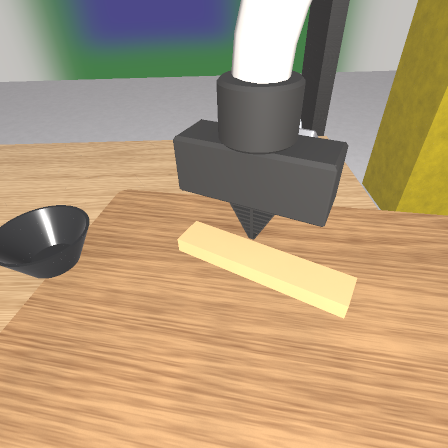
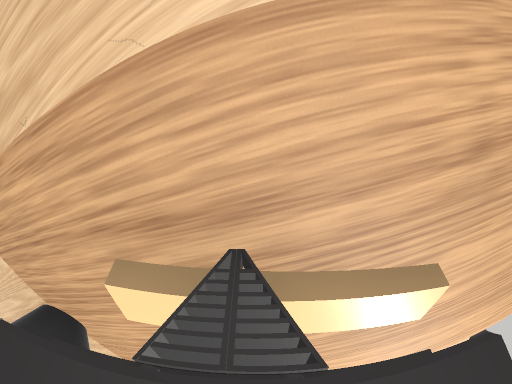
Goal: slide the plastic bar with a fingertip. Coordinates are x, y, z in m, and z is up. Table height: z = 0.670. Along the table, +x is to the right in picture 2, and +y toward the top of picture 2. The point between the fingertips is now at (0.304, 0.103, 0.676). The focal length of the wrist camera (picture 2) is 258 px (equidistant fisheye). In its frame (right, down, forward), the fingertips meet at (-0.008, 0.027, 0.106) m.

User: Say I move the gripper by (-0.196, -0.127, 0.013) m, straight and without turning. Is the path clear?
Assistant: No.

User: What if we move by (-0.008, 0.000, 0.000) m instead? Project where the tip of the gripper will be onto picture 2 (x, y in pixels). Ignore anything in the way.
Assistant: (218, 256)
